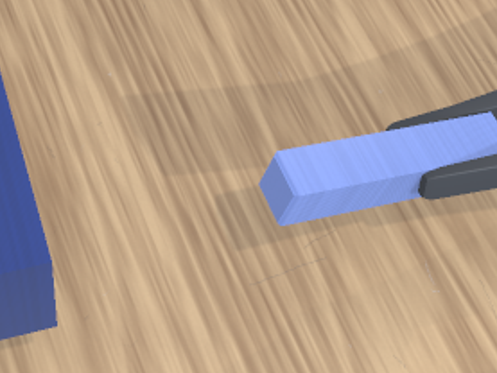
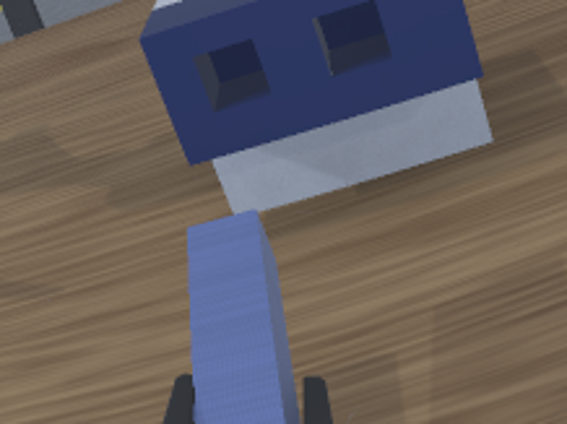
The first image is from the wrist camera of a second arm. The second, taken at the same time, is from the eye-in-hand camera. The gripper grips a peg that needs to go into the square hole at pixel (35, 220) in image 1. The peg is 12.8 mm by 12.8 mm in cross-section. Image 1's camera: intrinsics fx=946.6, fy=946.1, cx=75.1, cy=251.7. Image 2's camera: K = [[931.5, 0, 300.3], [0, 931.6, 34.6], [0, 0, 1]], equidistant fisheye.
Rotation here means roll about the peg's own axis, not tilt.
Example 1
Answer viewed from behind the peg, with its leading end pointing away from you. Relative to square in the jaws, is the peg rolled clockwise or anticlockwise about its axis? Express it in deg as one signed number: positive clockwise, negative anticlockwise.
-16

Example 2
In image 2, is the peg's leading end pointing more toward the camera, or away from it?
away
